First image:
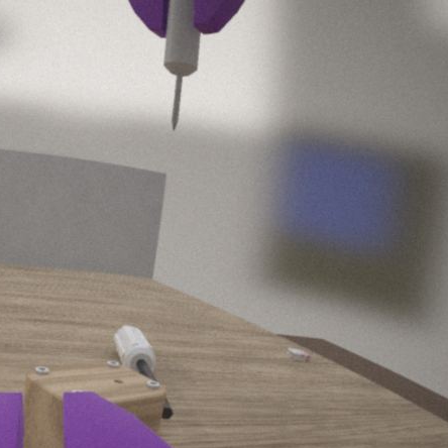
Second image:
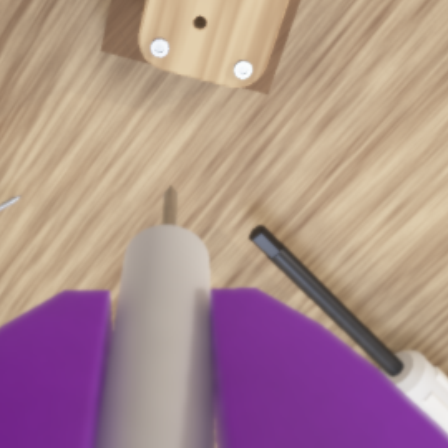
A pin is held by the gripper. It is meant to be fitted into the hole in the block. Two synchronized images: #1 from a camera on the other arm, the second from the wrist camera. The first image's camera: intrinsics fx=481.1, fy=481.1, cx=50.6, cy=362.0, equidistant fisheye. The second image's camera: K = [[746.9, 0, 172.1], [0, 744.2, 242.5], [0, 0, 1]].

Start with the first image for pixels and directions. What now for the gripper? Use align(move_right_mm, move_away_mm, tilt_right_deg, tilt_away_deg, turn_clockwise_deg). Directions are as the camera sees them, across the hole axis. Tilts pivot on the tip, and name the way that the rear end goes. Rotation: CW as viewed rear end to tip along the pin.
align(-6.0, 1.2, 0, 1, 0)
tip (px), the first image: (173, 131)
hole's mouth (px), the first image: (118, 381)
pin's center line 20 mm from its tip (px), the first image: (180, 68)
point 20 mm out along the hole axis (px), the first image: (128, 319)
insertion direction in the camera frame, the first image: [-0.11, 0.95, 0.30]
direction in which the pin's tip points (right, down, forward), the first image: [-0.11, 0.94, 0.32]
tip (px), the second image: (171, 185)
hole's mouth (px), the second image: (199, 23)
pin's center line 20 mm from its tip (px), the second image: (166, 260)
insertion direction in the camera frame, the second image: [0.01, -0.52, 0.85]
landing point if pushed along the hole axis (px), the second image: (175, 32)
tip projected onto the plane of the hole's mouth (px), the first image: (137, 385)
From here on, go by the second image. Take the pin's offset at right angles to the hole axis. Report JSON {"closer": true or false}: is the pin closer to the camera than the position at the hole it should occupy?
{"closer": false}
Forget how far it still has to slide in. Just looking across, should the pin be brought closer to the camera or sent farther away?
closer
